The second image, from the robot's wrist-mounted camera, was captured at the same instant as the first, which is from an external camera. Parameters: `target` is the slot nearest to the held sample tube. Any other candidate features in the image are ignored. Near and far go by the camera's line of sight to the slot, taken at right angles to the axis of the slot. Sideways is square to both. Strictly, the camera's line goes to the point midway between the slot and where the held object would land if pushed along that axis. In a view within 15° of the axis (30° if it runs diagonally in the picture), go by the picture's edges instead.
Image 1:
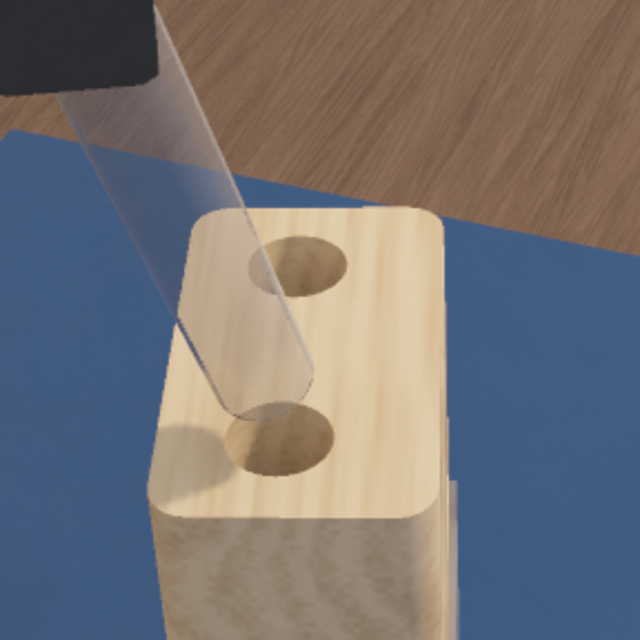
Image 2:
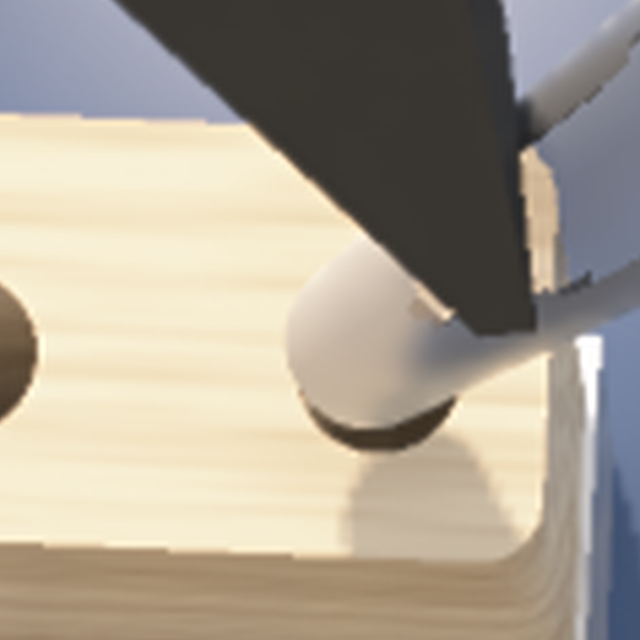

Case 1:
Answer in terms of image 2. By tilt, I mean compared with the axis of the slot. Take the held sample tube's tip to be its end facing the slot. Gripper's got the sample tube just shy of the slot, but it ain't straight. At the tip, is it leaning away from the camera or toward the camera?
Away
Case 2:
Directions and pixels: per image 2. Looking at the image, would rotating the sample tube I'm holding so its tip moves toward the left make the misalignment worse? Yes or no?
Yes
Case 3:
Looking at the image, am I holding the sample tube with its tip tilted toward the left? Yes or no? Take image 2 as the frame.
Yes
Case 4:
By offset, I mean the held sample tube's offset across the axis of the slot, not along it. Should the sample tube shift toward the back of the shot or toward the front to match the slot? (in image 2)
Toward the back
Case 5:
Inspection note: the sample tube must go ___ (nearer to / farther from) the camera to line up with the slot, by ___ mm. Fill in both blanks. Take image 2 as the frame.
Farther from, 1.1 mm
